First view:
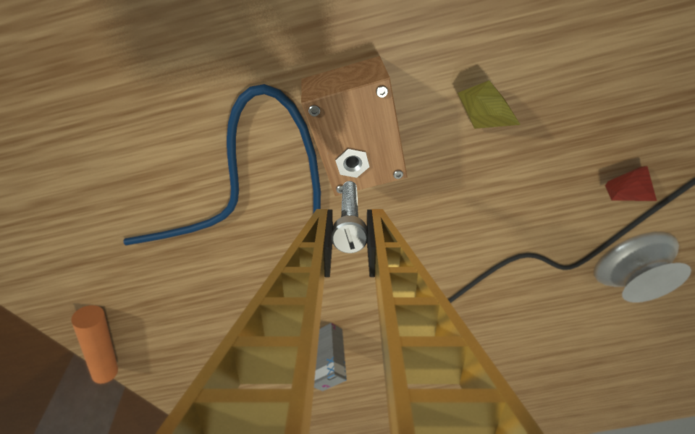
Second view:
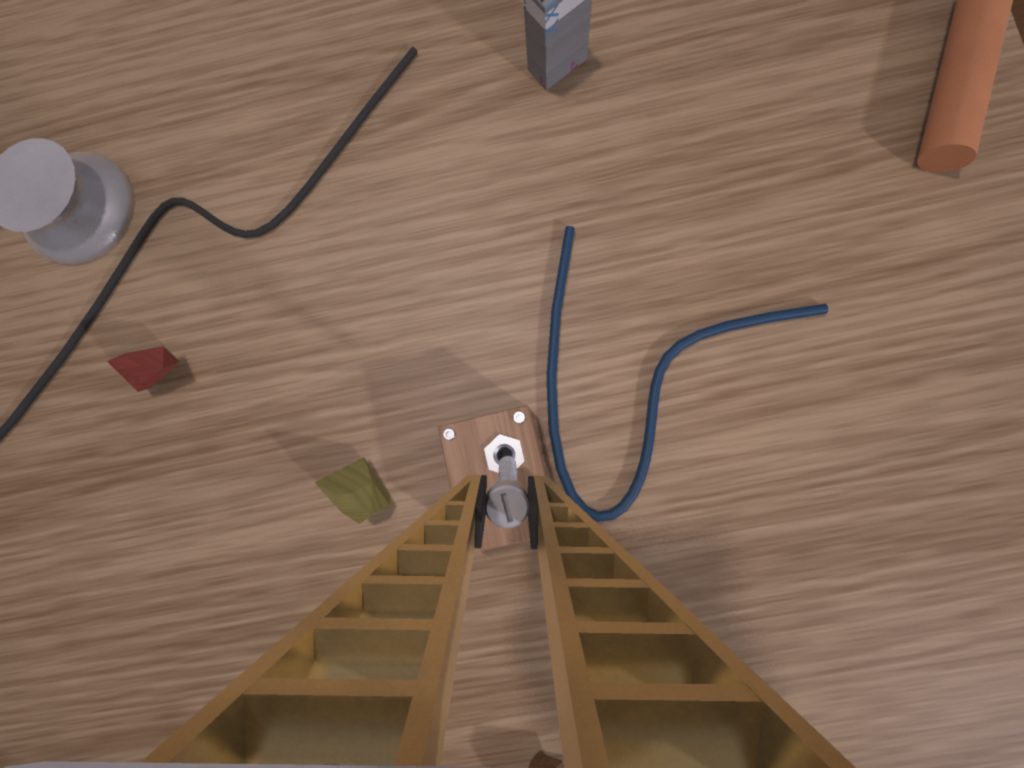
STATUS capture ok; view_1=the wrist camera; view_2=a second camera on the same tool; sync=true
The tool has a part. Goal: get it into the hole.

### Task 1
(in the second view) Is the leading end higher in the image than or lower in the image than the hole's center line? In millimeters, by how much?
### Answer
3.2 mm lower

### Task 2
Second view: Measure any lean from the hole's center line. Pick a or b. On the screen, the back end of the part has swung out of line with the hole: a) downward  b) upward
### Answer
a

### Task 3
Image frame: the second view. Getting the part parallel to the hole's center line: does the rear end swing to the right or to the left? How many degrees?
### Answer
5° left

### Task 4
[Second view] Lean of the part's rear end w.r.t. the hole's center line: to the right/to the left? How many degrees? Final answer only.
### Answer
5° right
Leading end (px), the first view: (349, 187)
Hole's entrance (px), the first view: (352, 163)
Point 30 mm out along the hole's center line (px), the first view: (358, 194)
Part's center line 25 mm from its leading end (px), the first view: (349, 208)
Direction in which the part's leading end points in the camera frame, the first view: [0.00, -0.49, 0.87]
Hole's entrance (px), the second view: (504, 455)
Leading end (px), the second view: (507, 464)
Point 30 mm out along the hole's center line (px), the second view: (497, 457)
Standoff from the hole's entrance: 27.5 mm
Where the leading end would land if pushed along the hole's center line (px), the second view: (512, 461)
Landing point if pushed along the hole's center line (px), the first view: (345, 159)

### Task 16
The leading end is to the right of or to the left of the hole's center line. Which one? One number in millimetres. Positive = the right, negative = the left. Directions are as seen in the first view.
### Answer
-3.9

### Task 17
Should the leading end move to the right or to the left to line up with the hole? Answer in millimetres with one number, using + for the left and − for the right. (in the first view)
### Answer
-3.9
